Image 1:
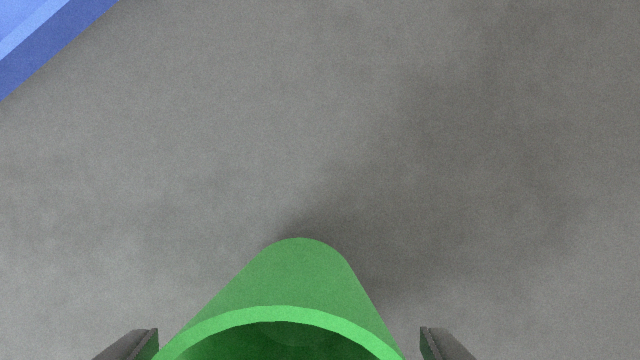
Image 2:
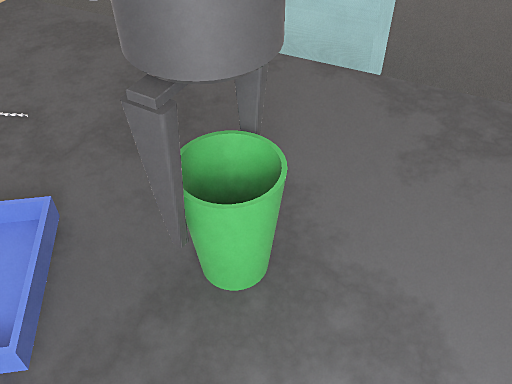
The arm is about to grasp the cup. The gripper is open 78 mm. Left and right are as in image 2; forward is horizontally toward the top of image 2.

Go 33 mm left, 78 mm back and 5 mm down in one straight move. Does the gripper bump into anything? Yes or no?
Yes
